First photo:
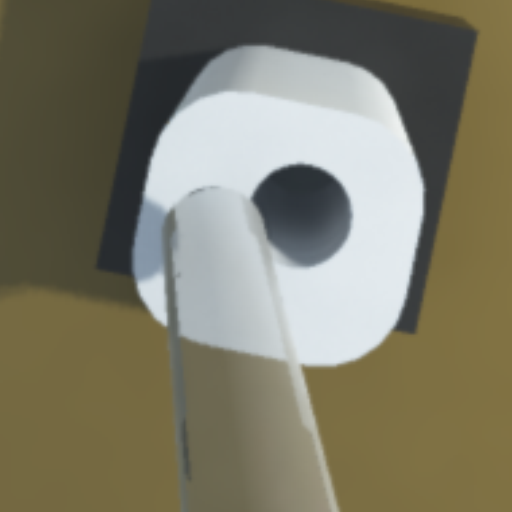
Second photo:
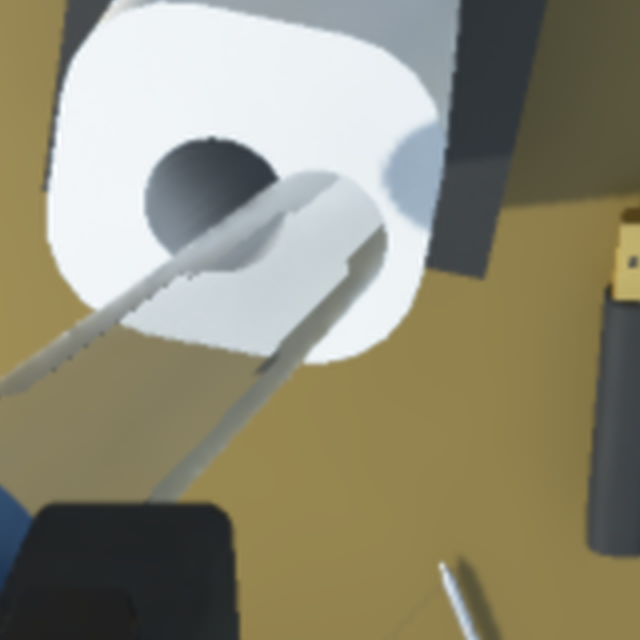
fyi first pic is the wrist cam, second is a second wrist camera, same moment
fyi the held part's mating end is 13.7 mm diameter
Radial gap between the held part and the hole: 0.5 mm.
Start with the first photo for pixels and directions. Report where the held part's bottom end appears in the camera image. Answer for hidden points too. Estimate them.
(212, 233)

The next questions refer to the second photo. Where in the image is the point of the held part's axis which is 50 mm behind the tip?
(173, 368)

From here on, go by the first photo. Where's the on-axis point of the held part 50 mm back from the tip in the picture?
(244, 427)

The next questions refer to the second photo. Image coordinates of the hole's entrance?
(215, 205)

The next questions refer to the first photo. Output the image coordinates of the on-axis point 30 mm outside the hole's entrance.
(297, 272)

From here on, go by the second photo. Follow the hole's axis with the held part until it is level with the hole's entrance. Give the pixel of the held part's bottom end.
(329, 205)

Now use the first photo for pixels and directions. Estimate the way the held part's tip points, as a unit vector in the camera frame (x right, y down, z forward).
[-0.14, -0.15, 0.98]

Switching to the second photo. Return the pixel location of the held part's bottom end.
(321, 237)

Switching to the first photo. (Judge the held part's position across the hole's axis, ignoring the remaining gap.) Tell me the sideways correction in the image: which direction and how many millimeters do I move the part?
Right, 11.6 mm

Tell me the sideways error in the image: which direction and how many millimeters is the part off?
Left, 11.6 mm

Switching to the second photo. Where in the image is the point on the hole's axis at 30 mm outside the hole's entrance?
(171, 318)

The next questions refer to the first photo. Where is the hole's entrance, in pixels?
(300, 215)

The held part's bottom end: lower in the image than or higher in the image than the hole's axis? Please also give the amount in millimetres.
Lower, 0.1 mm

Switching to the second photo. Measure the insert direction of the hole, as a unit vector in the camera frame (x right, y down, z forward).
[0.00, -0.42, 0.91]

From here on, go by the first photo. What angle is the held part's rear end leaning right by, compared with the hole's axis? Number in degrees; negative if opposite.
8

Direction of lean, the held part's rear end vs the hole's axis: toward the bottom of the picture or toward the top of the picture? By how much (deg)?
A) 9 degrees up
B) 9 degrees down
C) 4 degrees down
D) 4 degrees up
B

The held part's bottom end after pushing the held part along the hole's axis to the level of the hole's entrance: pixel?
(217, 217)

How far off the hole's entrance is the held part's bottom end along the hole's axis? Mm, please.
9.4 mm

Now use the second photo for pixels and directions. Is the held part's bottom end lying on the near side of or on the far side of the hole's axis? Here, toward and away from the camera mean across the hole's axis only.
Near side

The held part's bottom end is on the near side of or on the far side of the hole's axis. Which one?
Near side
